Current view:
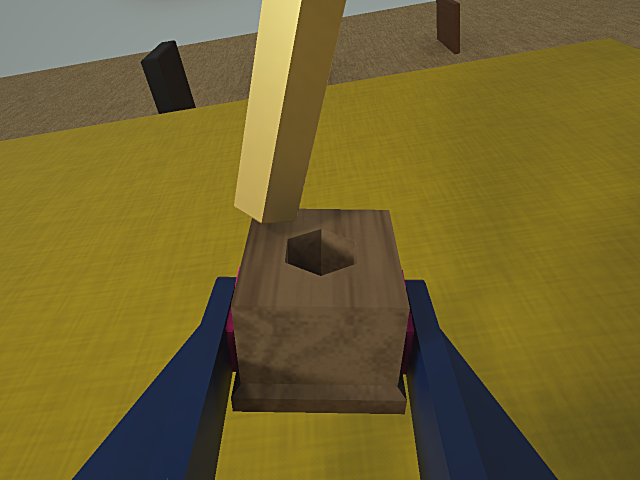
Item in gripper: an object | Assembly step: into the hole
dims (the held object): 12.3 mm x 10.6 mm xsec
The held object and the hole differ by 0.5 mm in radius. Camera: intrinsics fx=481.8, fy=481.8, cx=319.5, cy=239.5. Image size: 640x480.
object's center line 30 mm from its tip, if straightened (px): (256, 21)

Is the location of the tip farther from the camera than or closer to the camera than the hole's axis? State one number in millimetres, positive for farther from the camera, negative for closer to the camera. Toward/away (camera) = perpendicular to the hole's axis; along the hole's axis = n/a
8.0
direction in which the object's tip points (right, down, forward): [-0.22, 0.81, 0.55]
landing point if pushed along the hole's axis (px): (268, 226)
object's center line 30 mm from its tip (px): (300, 27)
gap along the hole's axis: 3.7 mm
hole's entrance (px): (321, 250)

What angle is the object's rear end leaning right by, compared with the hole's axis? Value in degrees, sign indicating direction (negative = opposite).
12

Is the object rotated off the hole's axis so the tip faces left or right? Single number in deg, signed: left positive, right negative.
12

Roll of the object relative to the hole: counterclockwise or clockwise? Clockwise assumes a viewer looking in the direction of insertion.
clockwise

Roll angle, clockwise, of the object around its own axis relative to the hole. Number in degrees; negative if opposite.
5
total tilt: 12°
